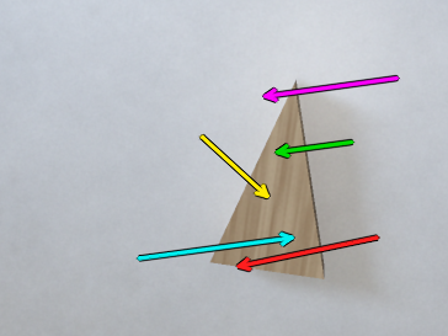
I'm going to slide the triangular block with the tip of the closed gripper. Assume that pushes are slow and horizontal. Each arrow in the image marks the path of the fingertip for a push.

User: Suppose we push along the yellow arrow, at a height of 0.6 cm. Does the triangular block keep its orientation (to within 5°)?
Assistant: Yes.
